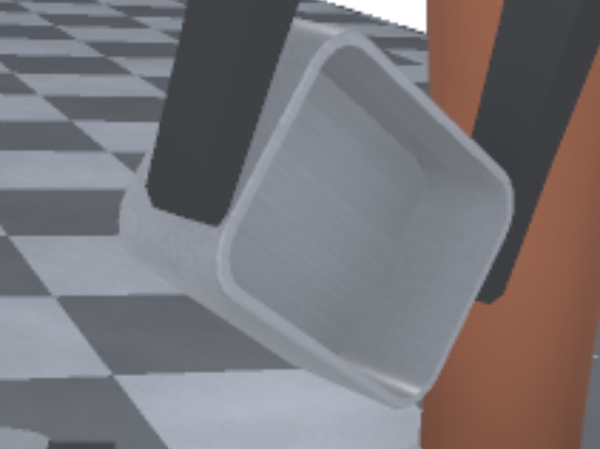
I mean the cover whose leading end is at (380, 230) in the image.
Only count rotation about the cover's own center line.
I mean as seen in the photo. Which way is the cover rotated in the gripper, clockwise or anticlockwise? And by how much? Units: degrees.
14° clockwise
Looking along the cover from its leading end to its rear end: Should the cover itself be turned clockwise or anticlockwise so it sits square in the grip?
Anticlockwise
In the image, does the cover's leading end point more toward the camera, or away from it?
Toward
